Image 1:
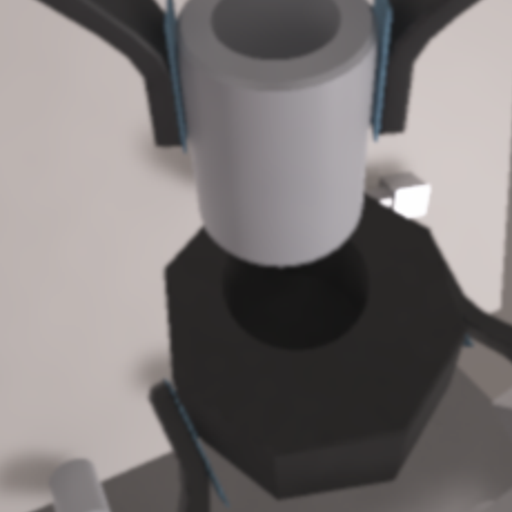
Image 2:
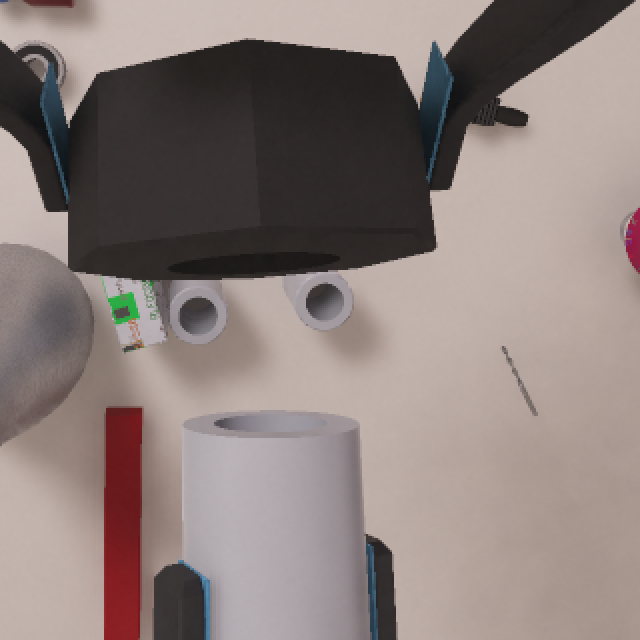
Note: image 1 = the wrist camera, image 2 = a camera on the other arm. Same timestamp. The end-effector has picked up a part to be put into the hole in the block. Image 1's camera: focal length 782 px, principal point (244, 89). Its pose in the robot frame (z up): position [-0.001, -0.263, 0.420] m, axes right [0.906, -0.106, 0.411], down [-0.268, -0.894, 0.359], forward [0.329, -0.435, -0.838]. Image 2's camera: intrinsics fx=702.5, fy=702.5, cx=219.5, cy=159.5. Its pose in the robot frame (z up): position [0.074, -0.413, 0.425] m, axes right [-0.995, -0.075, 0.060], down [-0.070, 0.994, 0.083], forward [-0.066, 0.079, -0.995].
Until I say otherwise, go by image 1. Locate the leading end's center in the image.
(279, 196)
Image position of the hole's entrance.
(295, 279)
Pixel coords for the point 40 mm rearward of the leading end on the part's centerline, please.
(276, 46)
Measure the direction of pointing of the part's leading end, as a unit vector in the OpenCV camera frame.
[0.04, 0.73, 0.68]
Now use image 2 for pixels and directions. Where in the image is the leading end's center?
(270, 422)
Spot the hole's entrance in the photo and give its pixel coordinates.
(253, 264)
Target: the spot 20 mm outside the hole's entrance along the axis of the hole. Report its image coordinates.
(260, 370)
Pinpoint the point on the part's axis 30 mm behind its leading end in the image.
(274, 596)
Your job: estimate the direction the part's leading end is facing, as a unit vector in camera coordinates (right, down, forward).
[-0.01, -0.98, 0.21]
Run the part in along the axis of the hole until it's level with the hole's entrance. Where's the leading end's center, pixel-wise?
(259, 266)
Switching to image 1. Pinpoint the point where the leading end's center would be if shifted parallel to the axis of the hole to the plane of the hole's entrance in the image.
(282, 270)
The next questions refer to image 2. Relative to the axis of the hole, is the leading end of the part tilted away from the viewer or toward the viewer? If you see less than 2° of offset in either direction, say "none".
toward
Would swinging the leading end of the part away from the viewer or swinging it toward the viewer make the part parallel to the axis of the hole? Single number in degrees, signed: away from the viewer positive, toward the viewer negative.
3
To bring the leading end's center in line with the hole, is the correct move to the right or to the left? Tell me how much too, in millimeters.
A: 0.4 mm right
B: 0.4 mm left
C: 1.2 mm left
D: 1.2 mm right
C
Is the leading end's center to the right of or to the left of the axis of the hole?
right
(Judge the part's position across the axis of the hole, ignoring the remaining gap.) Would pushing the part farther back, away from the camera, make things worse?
Yes
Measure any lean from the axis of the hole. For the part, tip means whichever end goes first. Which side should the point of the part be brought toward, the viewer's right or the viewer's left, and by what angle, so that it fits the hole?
The viewer's left, 3°
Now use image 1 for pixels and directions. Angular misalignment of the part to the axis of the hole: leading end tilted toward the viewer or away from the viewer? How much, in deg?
toward, 4°
